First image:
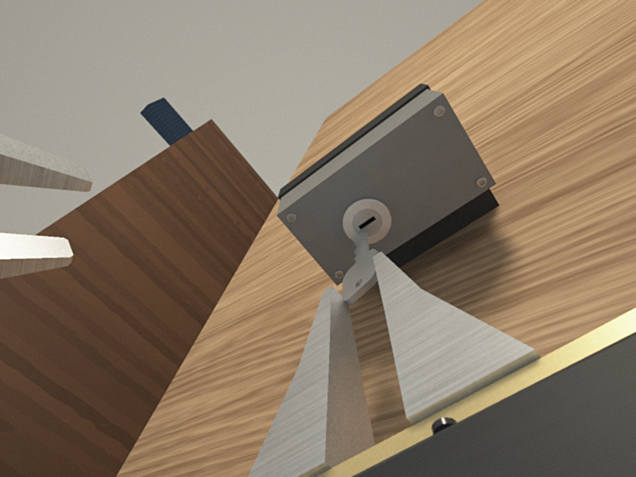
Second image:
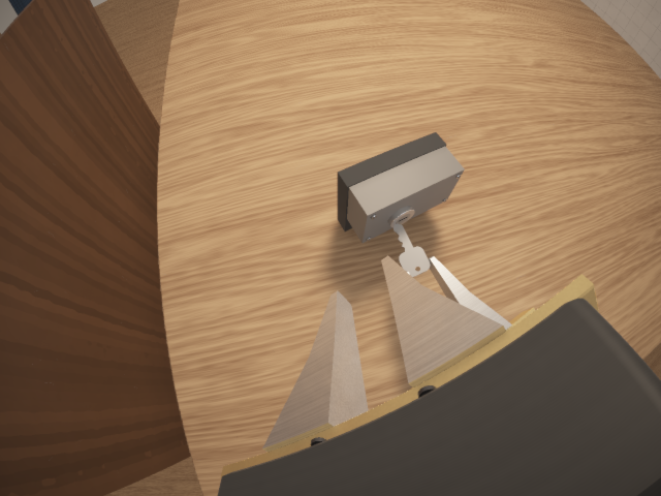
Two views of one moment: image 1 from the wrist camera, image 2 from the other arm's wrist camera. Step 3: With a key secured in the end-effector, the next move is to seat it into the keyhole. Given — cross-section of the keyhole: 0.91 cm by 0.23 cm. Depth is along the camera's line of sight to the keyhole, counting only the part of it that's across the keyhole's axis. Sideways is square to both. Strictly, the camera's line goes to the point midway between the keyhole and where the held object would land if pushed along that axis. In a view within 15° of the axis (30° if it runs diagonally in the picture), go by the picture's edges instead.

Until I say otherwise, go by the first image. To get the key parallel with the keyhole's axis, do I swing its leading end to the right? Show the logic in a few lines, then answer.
Leading end at (360,235)
30 mm back along its center line: (361,269)
If it were straight, that would be at (367,264)
The difference has a component of 7.5 px to the left
At about 2.36 px/mm, that's 7.5 / 2.36 = 3.2 mm
Its back end leans asin(3.2 / 30) = 6° that way, so its leading end points to the right
Answer: no

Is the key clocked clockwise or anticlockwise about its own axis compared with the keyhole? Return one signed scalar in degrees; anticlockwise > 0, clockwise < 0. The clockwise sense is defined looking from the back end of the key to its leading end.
14

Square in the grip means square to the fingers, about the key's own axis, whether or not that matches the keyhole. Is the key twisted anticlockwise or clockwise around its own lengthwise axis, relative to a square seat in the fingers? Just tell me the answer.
anticlockwise

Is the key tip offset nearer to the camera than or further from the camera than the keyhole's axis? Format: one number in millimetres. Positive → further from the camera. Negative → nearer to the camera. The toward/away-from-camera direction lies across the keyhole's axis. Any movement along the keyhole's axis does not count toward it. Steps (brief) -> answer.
The first image: leading end at (360,235), keyhole at (367,222)
The second image: leading end at (395,224), keyhole at (402,219)
Let g be the gap along the axis, d the offset away from the first image's camera, and s the offset to the right in the first image
s ≈ -4.8 mm
In the first image it looks 5.1 mm out along the axis: 0.4 g + 0.92 d + 0.03 s = 5.1
In the second image it looks 0.5 mm out along the axis: 0.95 g + 0.21 d + 0.21 s = 0.5
Solving: g = 0.4 mm, d = 5.5 mm
Answer: 5.5

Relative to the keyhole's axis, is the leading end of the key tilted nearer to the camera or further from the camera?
nearer

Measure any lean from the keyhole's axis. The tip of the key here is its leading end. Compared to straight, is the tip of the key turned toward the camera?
Yes
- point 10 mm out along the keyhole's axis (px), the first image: (369,230)
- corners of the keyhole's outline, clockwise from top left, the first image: (358,226), (373,215), (376,219), (360,229)
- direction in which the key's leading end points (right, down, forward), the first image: [0.09, -0.49, 0.87]
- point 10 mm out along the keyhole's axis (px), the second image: (409,228)
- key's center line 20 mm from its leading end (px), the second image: (406,245)
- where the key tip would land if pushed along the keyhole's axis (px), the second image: (395,224)
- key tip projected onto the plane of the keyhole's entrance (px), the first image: (360,235)
